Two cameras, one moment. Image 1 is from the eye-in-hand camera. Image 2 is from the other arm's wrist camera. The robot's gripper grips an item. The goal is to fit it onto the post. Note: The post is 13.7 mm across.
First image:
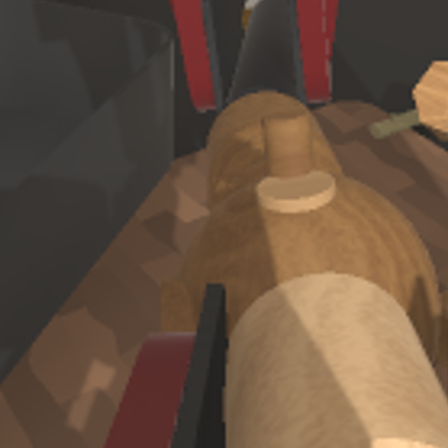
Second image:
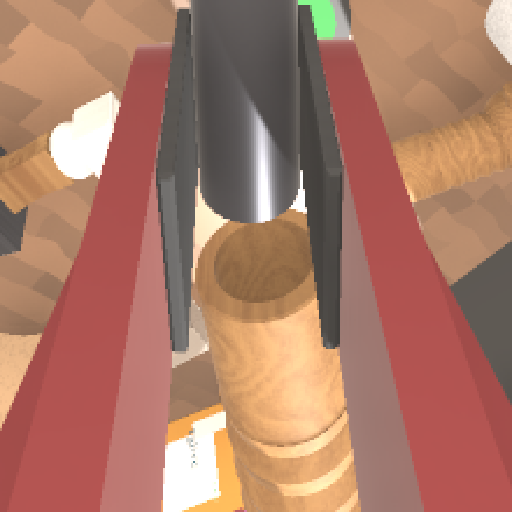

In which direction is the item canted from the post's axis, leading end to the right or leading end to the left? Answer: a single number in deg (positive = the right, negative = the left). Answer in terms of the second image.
-9

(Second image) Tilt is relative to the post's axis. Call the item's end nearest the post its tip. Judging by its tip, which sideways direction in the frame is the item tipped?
Left

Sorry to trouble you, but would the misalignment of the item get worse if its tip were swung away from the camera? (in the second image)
Yes

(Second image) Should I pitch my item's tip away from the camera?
No.

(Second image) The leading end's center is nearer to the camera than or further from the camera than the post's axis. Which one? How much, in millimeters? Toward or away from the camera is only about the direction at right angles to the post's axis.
Nearer, 0.5 mm

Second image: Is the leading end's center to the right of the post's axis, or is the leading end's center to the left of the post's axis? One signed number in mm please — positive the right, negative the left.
1.7

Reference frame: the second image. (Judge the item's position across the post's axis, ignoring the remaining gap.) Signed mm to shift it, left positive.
1.7 mm
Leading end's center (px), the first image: [265, 147]
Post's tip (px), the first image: [260, 120]
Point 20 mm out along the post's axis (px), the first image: [252, 173]
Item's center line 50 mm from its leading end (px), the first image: [302, 290]
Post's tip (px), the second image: [249, 180]
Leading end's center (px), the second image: [264, 257]
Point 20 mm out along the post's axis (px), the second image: [253, 299]
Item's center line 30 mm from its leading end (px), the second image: [303, 447]
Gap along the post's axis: 12.2 mm
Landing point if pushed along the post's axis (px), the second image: [261, 183]
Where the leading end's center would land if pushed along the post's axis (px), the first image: [269, 117]

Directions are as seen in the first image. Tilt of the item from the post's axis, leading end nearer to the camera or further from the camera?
Further

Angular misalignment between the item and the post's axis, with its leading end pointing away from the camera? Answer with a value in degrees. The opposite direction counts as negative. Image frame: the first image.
9
